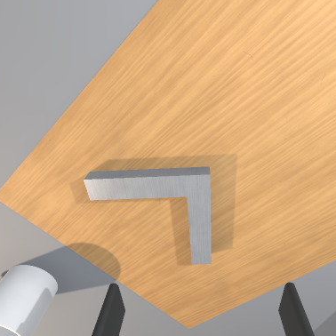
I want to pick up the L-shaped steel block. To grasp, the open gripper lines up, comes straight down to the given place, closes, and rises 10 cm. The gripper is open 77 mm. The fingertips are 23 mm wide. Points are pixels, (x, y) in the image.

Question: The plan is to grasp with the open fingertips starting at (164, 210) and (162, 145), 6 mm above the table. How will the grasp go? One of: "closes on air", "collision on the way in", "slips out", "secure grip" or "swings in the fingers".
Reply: secure grip
